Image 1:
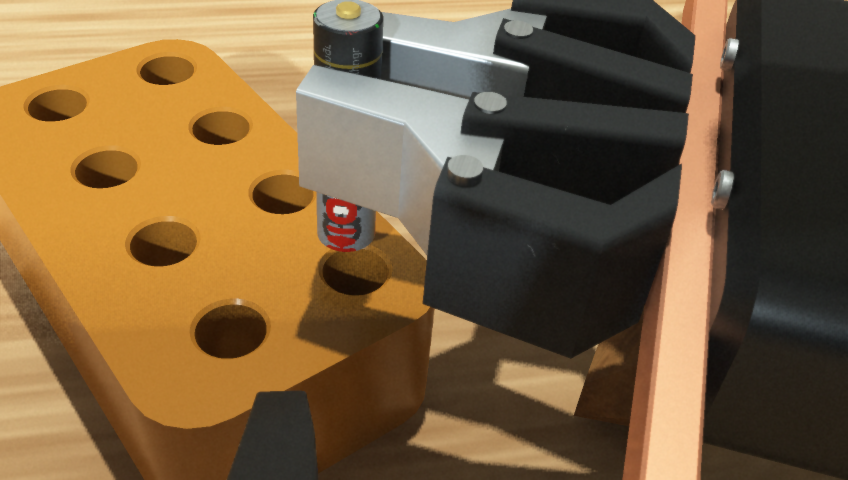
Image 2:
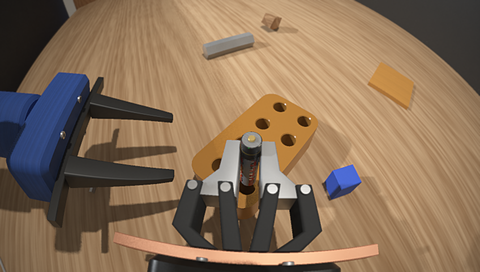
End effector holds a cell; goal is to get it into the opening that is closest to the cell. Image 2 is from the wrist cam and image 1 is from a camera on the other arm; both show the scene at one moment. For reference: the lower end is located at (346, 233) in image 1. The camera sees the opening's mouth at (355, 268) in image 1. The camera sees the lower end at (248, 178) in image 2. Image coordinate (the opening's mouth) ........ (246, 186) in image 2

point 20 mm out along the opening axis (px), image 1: (357, 186)
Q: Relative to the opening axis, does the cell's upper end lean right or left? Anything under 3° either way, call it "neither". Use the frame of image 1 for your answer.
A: neither
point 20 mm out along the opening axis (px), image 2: (247, 173)
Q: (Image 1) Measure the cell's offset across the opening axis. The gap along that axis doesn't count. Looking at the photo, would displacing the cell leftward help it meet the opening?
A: No
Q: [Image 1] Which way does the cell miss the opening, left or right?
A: left
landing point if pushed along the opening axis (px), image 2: (248, 183)
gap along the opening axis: 8 mm
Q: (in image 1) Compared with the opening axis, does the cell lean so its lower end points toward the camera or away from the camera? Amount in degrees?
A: toward, 1°
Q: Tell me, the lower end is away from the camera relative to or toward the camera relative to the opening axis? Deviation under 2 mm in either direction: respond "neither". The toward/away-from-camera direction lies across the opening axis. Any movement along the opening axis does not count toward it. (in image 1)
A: neither
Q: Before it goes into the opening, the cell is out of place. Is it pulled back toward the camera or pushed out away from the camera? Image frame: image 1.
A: Pushed out
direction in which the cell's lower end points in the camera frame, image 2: [0.00, 0.61, 0.80]
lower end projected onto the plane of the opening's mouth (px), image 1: (345, 263)
